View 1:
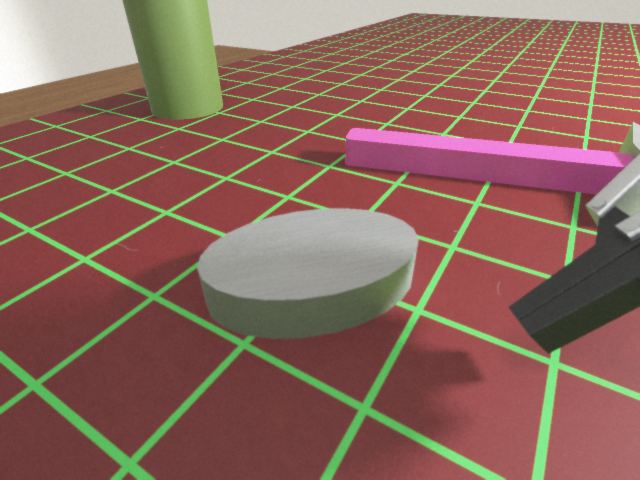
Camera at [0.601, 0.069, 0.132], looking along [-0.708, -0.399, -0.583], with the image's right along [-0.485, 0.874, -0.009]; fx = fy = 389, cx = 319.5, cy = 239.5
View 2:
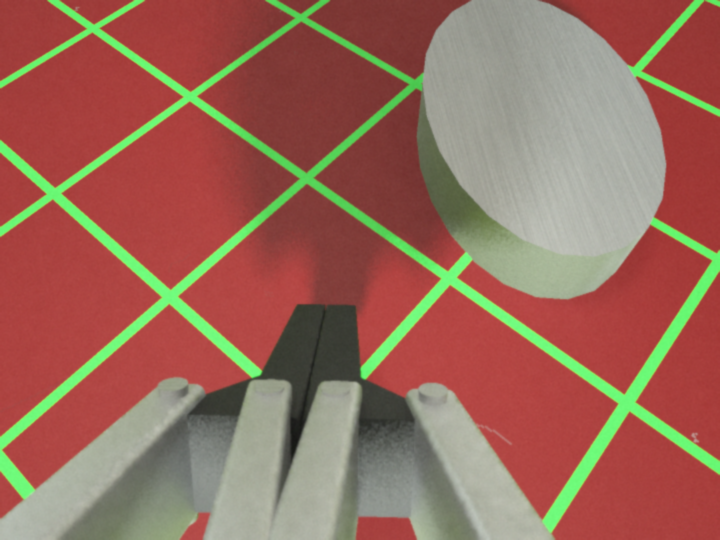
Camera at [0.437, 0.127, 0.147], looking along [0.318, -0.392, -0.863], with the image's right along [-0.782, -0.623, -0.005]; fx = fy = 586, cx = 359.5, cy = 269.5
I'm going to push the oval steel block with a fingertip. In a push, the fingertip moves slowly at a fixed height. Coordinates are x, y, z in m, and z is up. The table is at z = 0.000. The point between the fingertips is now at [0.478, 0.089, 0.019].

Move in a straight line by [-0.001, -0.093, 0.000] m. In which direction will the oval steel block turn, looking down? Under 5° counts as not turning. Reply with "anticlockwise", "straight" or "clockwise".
straight
